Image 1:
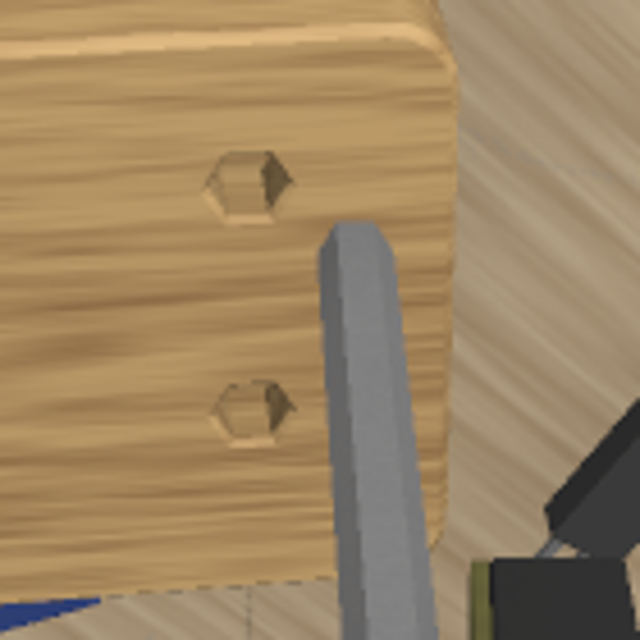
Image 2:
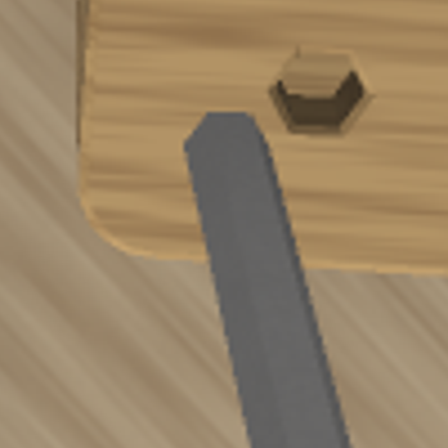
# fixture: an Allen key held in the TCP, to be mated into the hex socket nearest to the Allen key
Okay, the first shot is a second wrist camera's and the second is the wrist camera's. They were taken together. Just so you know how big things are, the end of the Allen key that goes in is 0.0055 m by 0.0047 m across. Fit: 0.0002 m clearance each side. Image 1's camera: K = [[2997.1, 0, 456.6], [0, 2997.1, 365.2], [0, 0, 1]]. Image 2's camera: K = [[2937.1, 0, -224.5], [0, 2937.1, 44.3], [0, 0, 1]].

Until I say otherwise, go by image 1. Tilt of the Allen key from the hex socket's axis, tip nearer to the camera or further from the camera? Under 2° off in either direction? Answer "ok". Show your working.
If it were straight, the Allen key would be seen about 34° from end-on
It's seen about 25° from end-on
Its rear end leans 34 - 25 = 9° nearer to the camera, so its tip points further from the camera
Answer: Further
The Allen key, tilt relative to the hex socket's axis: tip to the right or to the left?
Right
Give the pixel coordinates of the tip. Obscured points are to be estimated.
[355, 250]
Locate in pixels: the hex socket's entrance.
[248, 189]
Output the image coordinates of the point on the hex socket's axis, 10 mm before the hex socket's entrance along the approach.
[261, 264]
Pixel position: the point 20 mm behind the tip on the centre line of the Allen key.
[367, 380]
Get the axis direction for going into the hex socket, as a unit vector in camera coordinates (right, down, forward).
[-0.15, -0.58, 0.80]
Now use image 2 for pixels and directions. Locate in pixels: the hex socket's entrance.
[321, 92]
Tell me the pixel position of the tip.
[225, 142]
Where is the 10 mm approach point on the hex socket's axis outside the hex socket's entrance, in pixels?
[334, 145]
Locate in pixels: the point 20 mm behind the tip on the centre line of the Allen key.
[268, 314]
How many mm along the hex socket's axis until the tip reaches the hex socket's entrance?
9.5 mm
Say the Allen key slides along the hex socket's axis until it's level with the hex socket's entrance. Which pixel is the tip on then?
[218, 92]
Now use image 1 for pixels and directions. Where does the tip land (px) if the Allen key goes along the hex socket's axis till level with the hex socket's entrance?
[339, 178]
